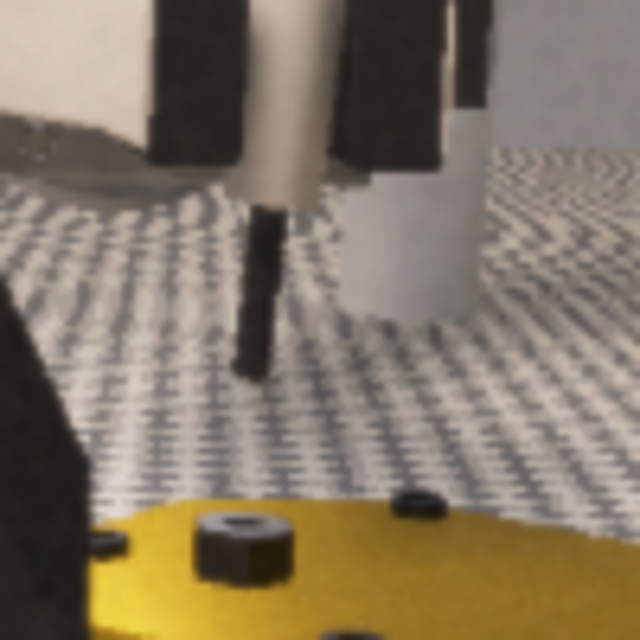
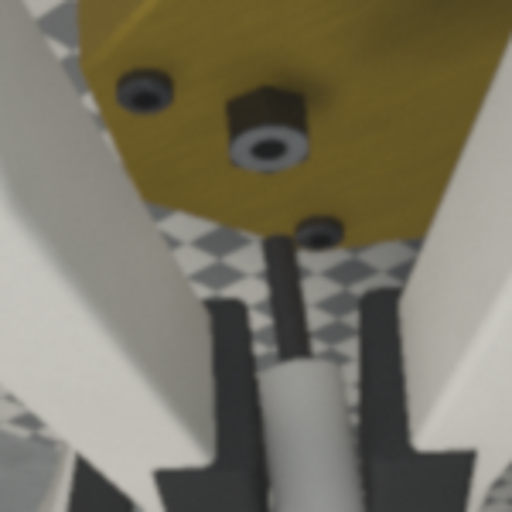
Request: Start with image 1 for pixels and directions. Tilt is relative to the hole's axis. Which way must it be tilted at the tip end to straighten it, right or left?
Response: right

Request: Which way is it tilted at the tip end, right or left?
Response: left

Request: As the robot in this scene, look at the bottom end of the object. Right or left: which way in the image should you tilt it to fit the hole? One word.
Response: right

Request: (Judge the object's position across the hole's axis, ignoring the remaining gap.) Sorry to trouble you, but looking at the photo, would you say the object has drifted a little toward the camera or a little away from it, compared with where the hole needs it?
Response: away
